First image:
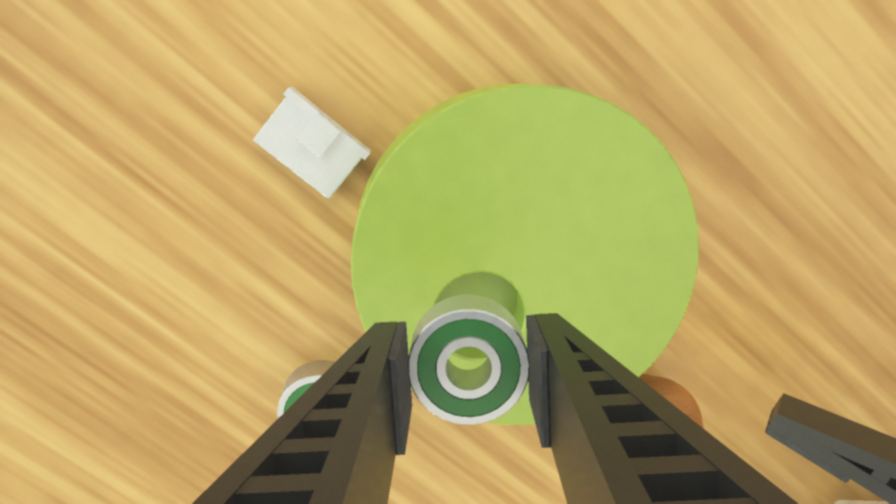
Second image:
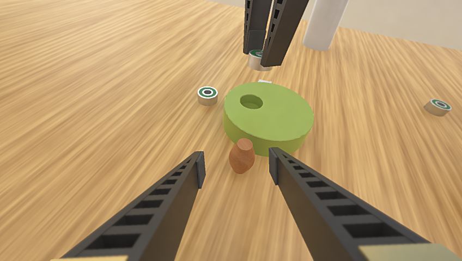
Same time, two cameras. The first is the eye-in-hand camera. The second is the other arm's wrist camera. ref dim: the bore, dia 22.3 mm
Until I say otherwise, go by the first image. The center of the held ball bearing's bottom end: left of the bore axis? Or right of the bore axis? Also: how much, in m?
left, 0.0047 m
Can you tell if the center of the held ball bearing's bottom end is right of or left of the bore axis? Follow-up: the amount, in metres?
left, 0.0047 m
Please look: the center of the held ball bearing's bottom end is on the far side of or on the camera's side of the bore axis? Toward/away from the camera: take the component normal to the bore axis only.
camera's side
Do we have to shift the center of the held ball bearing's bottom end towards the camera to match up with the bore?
no
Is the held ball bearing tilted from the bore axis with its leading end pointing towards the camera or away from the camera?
away
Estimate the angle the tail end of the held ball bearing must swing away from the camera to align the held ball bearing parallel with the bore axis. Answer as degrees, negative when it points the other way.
5
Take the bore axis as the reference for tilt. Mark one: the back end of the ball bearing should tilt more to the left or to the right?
right
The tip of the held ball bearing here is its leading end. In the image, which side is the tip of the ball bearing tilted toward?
Right
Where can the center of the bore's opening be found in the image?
(479, 316)
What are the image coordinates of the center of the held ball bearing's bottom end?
(467, 349)
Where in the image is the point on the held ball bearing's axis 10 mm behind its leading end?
(468, 367)
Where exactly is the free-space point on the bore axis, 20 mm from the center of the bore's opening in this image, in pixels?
(491, 349)
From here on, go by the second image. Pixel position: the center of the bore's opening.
(251, 101)
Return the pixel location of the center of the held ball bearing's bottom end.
(259, 66)
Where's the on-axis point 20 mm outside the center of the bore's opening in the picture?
(255, 83)
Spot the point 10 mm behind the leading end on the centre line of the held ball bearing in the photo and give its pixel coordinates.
(262, 54)
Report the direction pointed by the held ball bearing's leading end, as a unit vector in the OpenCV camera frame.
[-0.11, 0.77, 0.63]
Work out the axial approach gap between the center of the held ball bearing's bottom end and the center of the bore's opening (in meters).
0.0320 m
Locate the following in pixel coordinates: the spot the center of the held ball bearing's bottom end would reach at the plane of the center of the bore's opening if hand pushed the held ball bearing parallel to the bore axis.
(253, 96)
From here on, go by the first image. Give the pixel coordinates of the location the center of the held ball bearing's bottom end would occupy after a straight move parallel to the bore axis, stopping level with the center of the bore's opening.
(452, 297)
